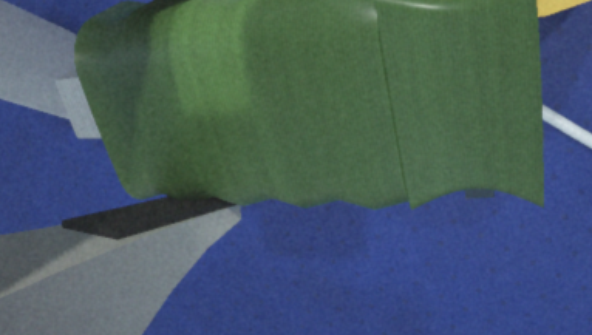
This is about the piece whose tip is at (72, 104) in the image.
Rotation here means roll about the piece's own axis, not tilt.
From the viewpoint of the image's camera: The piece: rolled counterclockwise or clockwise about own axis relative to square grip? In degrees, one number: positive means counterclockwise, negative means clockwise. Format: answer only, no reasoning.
+26
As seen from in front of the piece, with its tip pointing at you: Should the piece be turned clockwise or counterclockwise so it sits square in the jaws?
counterclockwise
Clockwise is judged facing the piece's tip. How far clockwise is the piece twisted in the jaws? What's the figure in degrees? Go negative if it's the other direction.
+26
